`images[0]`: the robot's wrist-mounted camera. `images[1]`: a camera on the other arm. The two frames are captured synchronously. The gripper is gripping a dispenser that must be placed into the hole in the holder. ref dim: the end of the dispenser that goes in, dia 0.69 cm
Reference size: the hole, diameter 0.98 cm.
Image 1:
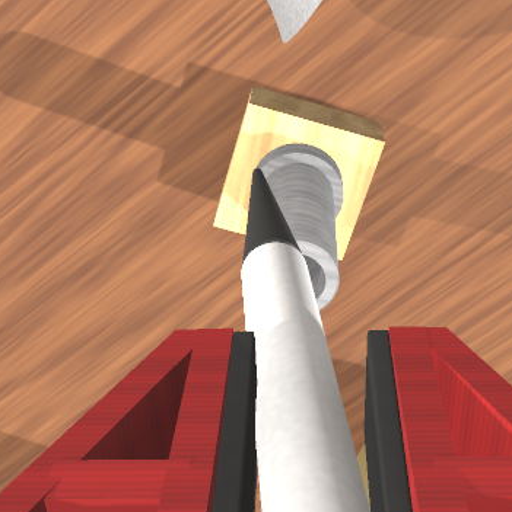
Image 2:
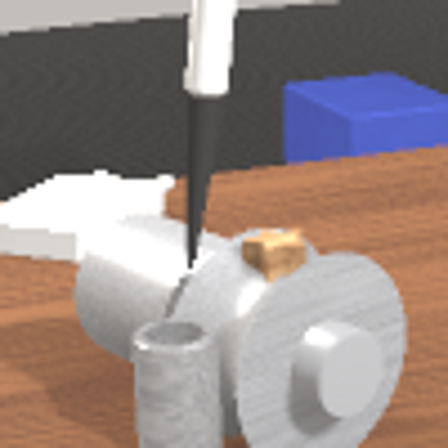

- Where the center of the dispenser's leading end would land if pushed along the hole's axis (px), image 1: (258, 162)
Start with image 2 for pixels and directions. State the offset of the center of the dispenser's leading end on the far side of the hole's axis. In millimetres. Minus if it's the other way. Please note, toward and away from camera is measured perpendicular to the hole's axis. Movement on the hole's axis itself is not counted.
20.7
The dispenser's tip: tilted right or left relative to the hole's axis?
Left
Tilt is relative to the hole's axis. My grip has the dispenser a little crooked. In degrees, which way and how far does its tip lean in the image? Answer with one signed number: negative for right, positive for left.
7°
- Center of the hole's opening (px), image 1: (294, 280)
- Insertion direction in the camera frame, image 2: [0.05, 0.93, 0.36]
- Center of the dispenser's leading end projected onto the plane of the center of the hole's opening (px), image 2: (191, 288)
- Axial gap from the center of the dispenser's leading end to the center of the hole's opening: 4.0 mm
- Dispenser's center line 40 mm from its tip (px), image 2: (210, 41)
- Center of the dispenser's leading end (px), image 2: (190, 267)
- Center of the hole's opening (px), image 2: (174, 333)
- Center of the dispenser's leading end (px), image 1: (257, 172)
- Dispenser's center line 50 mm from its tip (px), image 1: (291, 368)
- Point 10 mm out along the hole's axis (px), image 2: (171, 275)
